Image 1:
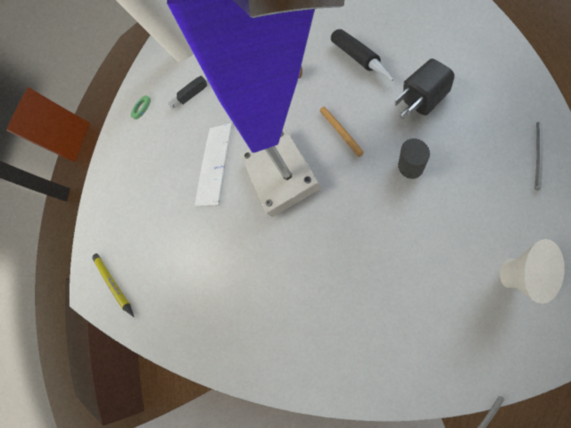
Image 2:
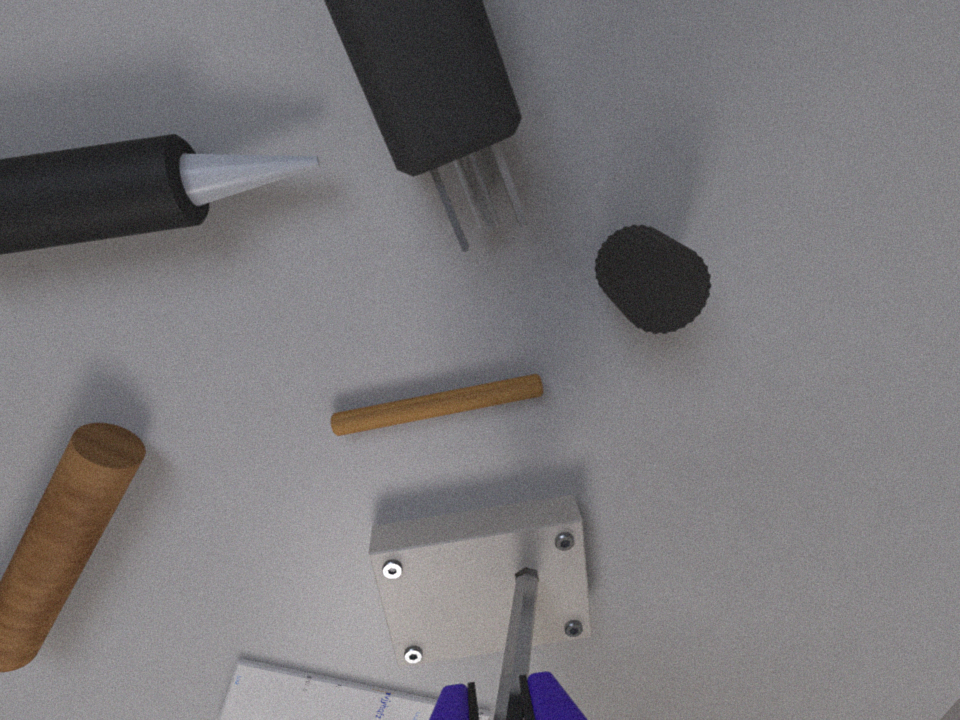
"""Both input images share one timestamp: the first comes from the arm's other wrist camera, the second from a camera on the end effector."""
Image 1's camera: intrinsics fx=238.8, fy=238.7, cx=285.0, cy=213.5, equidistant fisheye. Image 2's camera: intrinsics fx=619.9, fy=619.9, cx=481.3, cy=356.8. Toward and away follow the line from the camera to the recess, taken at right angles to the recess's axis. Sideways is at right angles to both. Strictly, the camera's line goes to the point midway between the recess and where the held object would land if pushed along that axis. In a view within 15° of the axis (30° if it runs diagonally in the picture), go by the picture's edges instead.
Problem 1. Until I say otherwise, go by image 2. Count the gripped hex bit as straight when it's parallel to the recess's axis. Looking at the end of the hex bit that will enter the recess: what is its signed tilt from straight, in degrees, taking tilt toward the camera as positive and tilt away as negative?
-5°

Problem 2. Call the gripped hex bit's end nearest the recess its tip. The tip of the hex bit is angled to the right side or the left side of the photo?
It is angled to the right side.

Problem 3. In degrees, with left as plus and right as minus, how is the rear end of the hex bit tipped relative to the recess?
+13°
